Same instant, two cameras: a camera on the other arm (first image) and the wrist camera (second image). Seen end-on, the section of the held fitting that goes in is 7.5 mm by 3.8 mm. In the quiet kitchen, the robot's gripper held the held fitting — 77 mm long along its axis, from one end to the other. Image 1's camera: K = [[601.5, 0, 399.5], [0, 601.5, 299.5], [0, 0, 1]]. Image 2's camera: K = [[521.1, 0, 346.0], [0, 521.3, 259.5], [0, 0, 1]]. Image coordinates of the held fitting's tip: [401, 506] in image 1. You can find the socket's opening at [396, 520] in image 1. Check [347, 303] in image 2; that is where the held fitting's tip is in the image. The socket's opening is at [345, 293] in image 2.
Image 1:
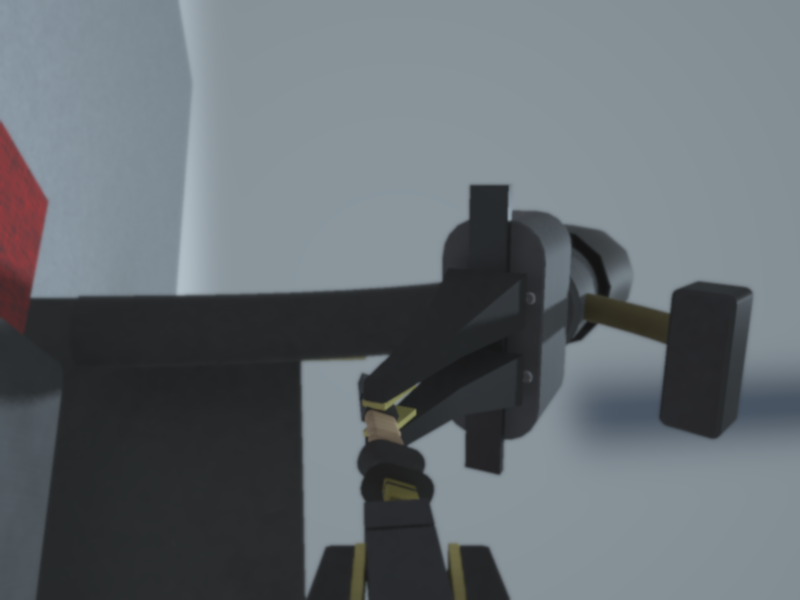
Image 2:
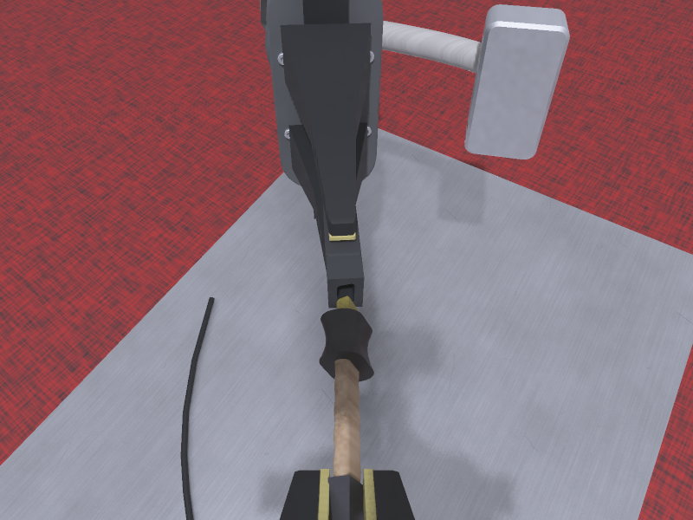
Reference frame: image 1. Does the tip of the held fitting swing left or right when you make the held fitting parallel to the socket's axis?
Left

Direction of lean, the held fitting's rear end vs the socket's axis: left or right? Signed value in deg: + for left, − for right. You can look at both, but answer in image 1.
2

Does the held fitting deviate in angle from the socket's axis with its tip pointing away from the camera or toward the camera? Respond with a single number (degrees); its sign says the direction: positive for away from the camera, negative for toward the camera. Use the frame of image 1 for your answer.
-4

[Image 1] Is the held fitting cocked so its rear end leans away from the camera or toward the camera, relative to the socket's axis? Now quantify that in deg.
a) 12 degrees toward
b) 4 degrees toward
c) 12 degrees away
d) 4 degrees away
d

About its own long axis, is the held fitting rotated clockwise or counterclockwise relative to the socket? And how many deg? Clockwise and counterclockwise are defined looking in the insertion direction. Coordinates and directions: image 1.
Counterclockwise, 22 degrees

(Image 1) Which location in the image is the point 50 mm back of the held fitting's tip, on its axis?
[378, 412]

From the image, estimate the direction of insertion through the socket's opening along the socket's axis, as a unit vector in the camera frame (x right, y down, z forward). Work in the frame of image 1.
[0.10, 0.29, -0.95]

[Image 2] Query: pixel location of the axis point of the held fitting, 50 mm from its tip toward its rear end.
[347, 503]

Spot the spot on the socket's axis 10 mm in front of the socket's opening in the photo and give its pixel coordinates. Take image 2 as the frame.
[348, 323]

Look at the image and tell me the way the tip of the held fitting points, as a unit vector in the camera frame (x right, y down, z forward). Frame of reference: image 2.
[0.00, -0.78, 0.62]

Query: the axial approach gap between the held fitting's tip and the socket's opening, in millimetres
4.5 mm

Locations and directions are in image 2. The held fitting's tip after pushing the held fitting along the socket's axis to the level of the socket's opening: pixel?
[345, 289]

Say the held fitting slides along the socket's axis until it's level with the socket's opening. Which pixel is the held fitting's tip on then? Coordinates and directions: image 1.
[404, 520]
